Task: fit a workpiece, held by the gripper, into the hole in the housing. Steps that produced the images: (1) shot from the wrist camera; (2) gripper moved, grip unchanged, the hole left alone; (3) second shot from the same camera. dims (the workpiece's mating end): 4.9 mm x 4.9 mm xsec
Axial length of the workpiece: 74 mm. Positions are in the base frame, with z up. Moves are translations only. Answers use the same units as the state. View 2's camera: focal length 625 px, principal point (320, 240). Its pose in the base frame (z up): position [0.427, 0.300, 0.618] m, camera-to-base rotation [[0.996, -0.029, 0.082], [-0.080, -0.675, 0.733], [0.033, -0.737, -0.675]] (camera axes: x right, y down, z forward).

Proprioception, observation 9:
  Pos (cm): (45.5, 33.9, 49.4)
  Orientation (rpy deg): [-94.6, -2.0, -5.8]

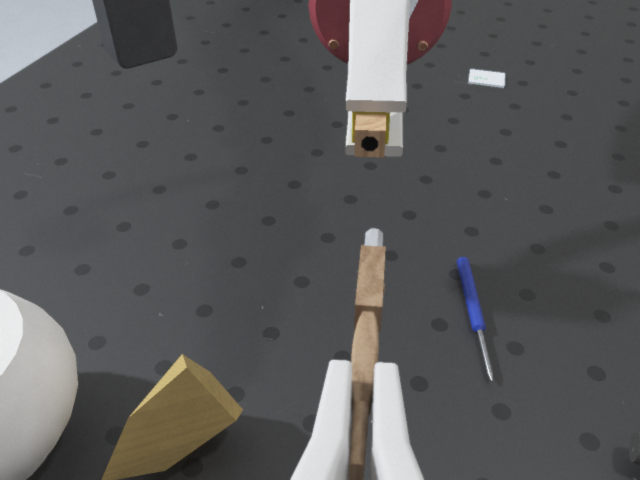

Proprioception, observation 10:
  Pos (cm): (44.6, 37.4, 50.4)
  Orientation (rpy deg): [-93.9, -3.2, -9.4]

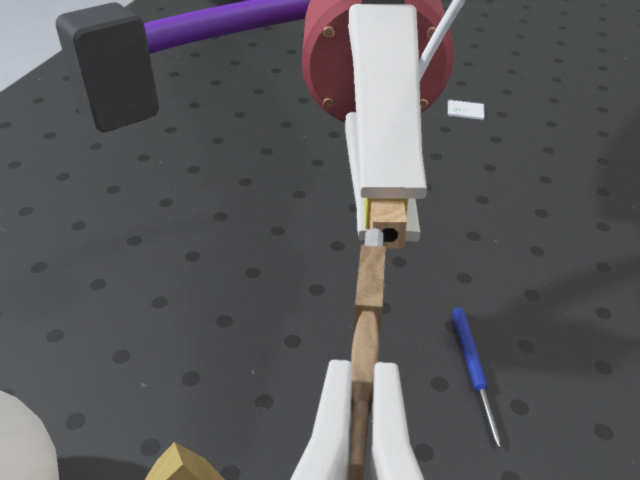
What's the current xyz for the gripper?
(44.6, 37.4, 50.4)
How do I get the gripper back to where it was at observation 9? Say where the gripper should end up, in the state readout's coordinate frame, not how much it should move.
(45.5, 33.9, 49.4)
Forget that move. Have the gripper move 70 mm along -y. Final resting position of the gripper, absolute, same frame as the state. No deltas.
(44.6, 30.4, 50.4)
